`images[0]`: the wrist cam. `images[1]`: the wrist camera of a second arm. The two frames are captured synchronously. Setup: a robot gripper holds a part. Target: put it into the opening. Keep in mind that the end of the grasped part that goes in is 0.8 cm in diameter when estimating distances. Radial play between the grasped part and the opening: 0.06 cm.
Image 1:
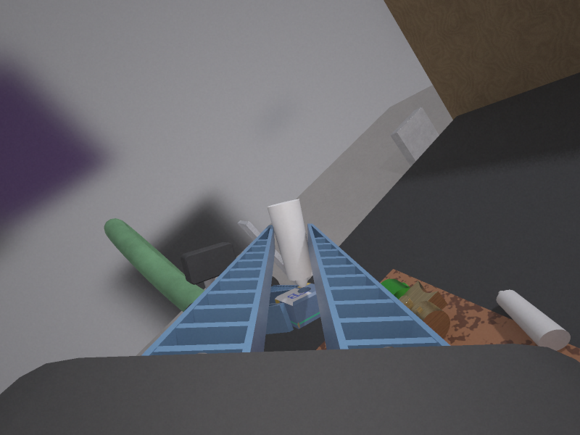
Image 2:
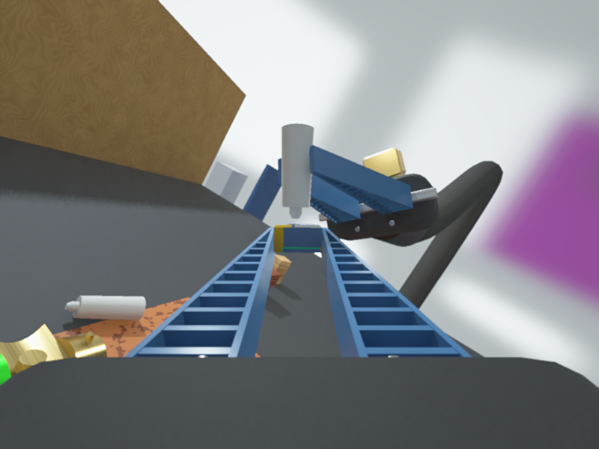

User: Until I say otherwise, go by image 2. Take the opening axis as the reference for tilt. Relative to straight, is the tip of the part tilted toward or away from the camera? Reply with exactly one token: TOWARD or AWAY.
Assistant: TOWARD

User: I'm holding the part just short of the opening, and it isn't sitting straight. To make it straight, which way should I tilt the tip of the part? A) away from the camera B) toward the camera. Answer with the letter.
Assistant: A

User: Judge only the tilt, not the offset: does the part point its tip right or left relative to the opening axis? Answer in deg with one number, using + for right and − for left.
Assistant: -1

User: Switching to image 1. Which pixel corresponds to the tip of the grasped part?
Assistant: (303, 285)

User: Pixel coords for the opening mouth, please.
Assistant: (304, 290)

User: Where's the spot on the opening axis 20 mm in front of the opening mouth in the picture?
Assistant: (297, 260)

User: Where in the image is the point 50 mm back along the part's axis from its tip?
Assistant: (285, 211)

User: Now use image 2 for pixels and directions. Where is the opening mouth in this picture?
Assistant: (294, 224)

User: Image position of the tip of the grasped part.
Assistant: (295, 218)

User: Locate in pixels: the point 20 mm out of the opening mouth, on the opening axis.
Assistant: (294, 191)

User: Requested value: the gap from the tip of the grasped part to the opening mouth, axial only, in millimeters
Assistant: 3 mm

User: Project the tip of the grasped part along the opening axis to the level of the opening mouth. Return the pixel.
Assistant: (295, 224)

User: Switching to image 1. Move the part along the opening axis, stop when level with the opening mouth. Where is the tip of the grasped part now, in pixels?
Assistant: (304, 290)

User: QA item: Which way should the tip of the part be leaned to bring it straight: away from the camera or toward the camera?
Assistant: The tip should be leaned 2° toward the camera.
